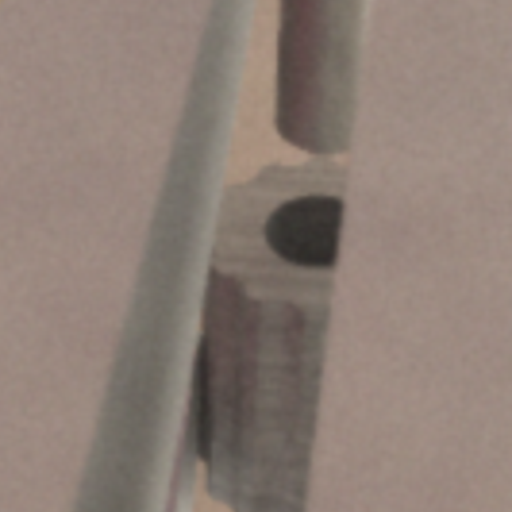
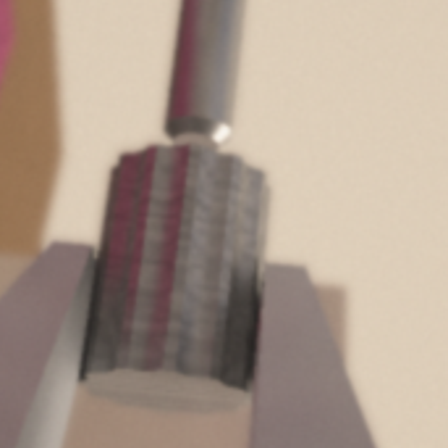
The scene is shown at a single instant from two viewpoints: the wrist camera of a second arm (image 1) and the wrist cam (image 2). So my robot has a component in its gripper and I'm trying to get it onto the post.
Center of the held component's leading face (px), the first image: (317, 230)
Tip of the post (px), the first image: (324, 134)
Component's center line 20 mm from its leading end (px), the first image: (304, 445)
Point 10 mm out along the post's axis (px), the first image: (317, 248)
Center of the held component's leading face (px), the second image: (191, 179)
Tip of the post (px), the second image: (196, 143)
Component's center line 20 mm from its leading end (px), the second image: (166, 385)
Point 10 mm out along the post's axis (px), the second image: (184, 237)
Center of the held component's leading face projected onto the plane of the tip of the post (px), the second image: (197, 128)
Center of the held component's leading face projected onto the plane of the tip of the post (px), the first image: (321, 166)

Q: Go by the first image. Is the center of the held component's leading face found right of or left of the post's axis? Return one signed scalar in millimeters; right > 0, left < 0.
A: -0.1

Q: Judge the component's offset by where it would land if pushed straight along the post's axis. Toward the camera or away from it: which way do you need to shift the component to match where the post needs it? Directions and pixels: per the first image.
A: Away

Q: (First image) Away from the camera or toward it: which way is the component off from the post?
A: toward

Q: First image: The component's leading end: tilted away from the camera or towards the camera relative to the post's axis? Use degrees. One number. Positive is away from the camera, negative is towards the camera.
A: 0
